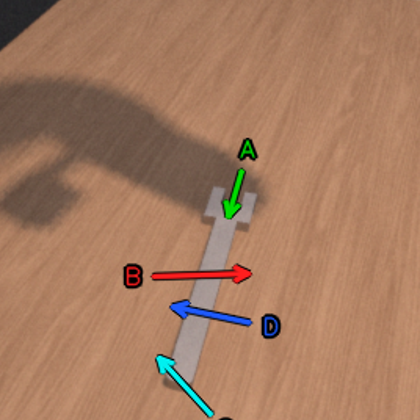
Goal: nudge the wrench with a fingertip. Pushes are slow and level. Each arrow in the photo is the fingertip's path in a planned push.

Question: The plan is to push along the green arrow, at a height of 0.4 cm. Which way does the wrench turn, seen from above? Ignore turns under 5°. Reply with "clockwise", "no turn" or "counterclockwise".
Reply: no turn
